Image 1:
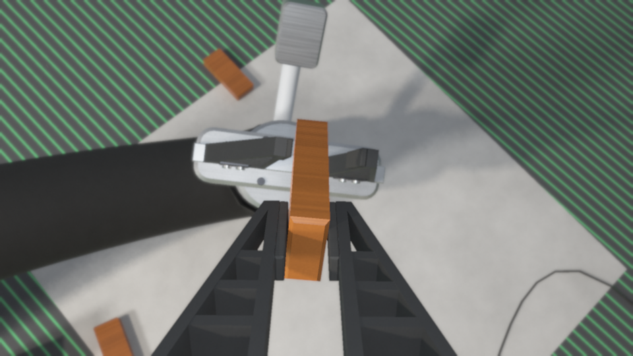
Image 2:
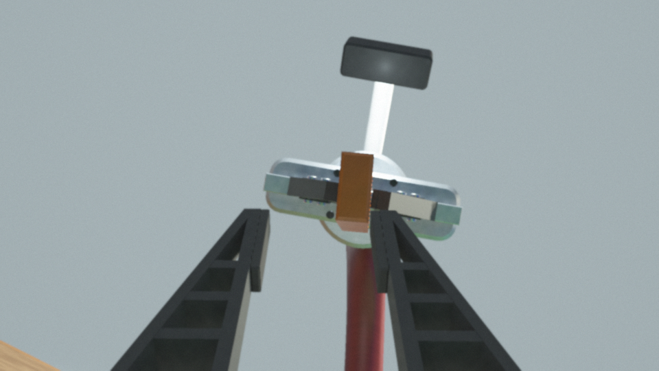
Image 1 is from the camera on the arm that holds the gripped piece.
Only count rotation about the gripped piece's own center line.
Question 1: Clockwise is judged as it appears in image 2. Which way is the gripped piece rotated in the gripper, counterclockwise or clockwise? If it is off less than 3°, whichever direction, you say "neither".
Counterclockwise

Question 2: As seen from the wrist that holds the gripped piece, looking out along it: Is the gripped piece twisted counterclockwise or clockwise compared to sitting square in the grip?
Clockwise
